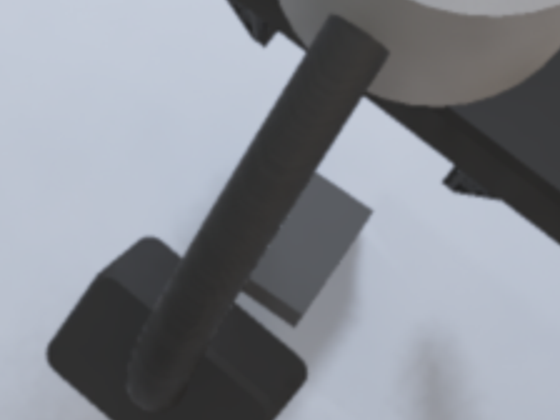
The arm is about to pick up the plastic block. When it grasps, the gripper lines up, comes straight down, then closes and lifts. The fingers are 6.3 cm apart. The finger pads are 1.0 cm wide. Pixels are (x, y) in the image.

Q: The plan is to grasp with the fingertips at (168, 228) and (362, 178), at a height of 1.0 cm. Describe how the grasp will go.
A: It slips out as the fingers close.
